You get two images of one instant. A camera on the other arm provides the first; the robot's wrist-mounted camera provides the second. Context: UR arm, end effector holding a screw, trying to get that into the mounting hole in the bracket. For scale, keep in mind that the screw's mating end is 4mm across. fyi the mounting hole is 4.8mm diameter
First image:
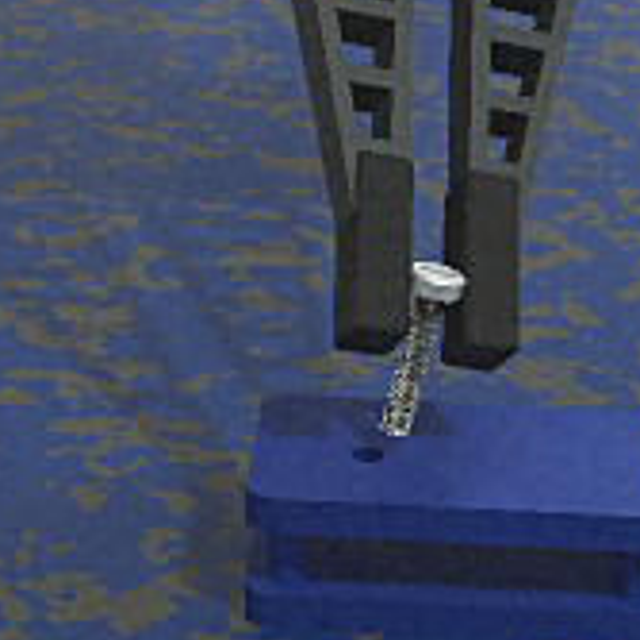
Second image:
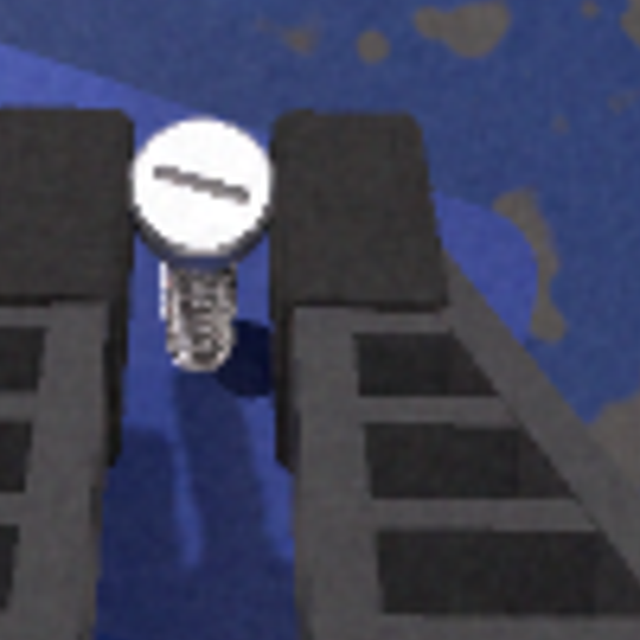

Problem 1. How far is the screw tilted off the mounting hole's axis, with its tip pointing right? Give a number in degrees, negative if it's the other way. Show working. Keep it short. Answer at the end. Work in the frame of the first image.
Tip at (394, 430)
20 mm back along its center line: (431, 296)
If it were straight, that would be at (401, 294)
The difference has a component of 30.3 px right
At about 7.54 px/mm, that's 30.3 / 7.54 = 4.0 mm
Its top leans asin(4.0 / 20) = 12° that way, so its tip points left
Answer: -12

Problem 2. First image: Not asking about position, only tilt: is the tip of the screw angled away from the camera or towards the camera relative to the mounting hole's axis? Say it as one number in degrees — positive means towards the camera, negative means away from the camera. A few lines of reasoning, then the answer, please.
If it were straight, the screw would be seen about 64° from end-on
It's seen about 67° from end-on
Its top leans 67 - 64 = 3° away from the camera, so its tip points towards the camera
Answer: +3

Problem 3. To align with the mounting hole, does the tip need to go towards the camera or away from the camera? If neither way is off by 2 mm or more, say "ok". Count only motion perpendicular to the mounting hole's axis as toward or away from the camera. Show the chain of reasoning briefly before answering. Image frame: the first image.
The first image: tip at (394, 430), mounting hole at (367, 454)
The second image: tip at (199, 340), mounting hole at (248, 359)
Let g be the gap along the axis, d the offset away from the first image's camera, and s the offset to the right in the first image
s ≈ 3.5 mm
In the first image it looks 3.4 mm out along the axis: 0.89 g + 0.45 d = 3.4
In the second image it looks -0.7 mm out along the axis: 0.39 g - 0.87 d - 0.29 s = -0.7
Solving: g = 3.3 mm, d = 1.1 mm
Answer: ok

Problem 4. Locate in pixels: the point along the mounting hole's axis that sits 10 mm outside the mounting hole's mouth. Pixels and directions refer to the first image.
(370, 387)

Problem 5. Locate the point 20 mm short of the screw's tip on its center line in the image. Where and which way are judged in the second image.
(201, 209)

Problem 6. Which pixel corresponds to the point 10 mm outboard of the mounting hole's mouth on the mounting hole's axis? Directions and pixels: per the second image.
(288, 302)

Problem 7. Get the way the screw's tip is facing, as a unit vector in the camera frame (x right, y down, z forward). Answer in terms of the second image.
[-0.02, 0.48, 0.88]

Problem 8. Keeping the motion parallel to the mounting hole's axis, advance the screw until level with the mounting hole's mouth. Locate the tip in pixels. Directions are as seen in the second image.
(187, 358)

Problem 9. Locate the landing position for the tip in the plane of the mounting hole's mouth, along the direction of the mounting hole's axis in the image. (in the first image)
(393, 452)
